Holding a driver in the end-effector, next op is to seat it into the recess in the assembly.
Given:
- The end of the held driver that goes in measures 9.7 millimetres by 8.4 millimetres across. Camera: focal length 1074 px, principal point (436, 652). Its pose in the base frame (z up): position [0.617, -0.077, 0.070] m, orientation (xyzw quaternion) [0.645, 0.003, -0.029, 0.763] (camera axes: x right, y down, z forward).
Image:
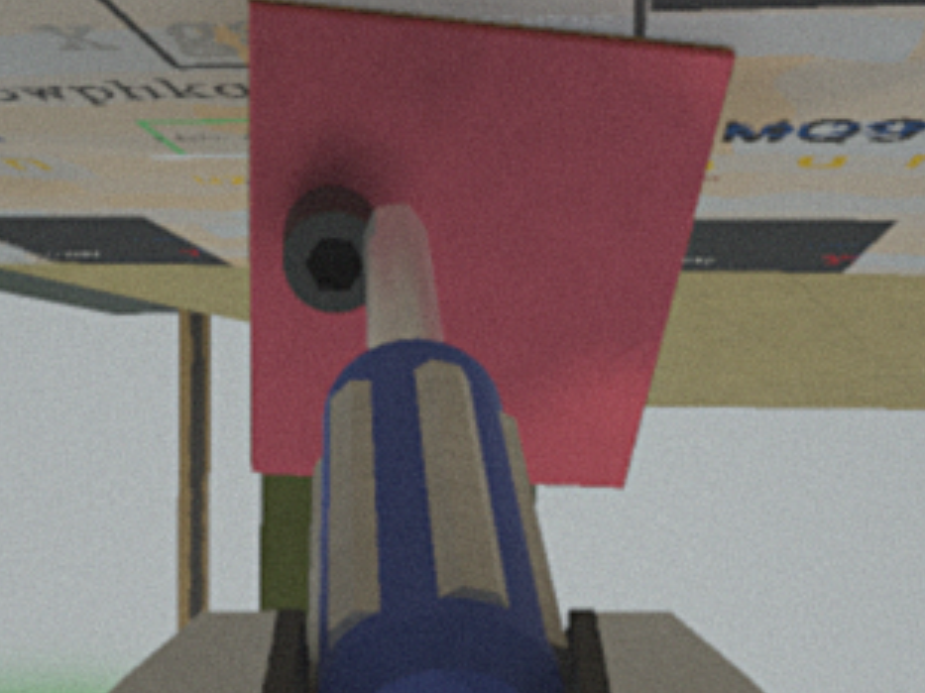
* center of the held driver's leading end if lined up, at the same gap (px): (335, 282)
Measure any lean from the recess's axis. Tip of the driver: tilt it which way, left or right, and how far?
1.7° to the left
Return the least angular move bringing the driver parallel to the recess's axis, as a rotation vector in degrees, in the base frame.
[-1, 1, -1]
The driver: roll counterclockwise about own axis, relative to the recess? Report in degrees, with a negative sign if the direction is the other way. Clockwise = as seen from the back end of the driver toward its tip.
12.5
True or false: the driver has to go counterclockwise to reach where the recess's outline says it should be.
False.
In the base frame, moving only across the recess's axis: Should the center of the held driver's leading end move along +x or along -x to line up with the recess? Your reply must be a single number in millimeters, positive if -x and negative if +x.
9.3
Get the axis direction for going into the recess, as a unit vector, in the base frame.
[-0.15, -0.84, -0.52]
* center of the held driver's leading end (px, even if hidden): (394, 231)
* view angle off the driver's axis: 21.2°
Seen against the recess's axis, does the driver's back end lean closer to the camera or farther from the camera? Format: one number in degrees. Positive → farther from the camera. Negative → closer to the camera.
1.2
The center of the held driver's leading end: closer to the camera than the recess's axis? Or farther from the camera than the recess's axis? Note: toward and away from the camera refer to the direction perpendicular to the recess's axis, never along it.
closer
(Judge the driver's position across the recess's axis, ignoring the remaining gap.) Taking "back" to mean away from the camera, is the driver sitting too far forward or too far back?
too far forward
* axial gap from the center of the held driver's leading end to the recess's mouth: 7.2 mm
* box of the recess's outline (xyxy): [305, 237, 363, 291]
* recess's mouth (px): (334, 265)
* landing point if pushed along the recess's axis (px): (391, 215)
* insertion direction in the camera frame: [-0.09, -0.66, 0.75]
